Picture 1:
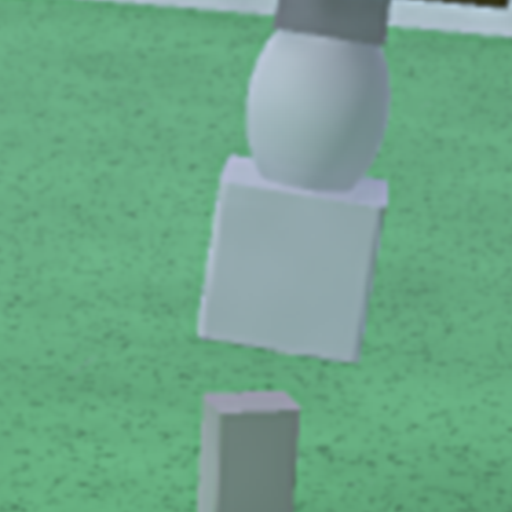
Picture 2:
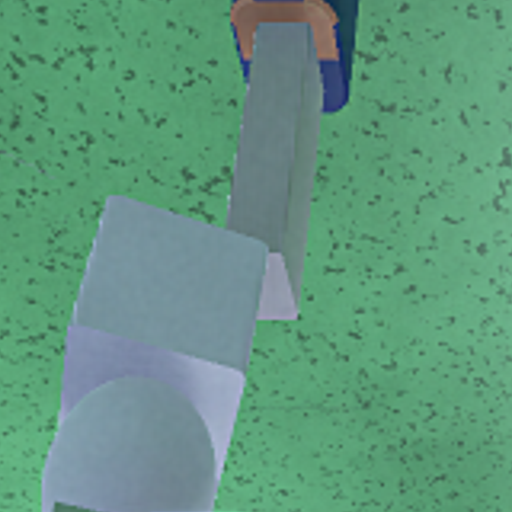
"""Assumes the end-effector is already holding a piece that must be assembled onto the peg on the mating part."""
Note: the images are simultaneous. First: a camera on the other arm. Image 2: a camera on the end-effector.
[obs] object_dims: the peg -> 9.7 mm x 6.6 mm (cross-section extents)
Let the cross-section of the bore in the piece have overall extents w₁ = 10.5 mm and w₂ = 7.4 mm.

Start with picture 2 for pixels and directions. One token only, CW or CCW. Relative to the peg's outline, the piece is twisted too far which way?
CW
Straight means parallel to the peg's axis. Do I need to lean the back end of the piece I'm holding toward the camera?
No.
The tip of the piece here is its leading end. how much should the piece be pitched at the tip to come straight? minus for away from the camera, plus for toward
+5°
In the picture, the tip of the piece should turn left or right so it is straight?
left
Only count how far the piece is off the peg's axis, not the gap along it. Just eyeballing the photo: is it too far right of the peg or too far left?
It's too far left.
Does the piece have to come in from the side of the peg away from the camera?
No
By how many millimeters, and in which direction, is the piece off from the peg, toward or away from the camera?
2.7 mm toward the camera
